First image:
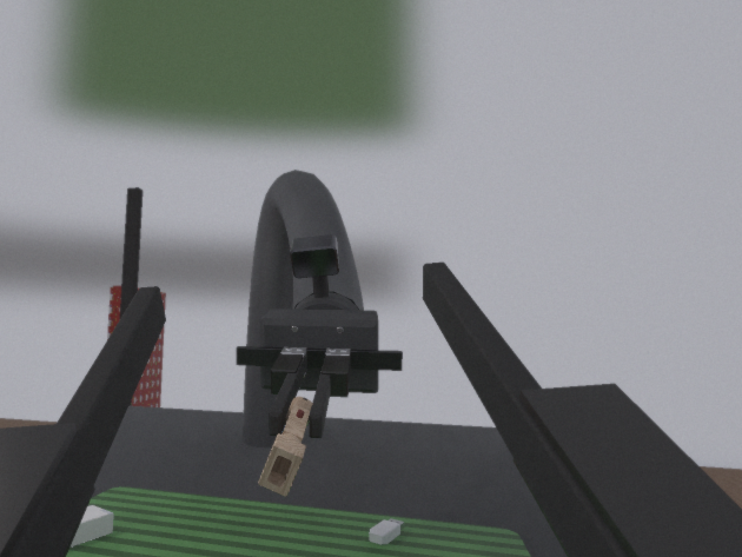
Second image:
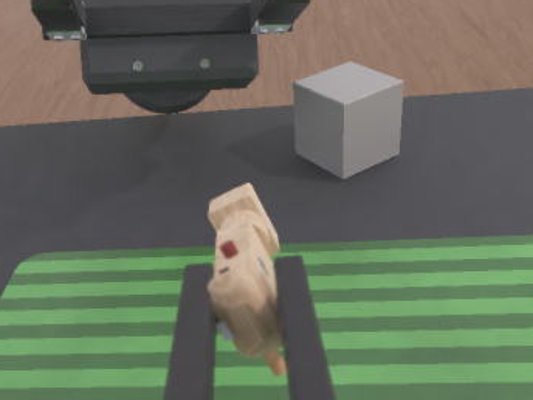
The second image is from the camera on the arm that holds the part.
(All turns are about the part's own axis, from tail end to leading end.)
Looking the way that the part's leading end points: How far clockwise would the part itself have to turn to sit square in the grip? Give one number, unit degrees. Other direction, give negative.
21.9
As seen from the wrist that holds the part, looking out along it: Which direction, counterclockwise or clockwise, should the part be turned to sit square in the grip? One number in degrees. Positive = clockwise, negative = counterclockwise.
21.9
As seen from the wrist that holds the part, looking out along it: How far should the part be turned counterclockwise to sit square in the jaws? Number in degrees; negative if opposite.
-21.9
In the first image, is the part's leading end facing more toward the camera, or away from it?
toward
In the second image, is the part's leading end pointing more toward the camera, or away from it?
away
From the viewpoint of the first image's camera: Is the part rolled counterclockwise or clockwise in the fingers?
clockwise
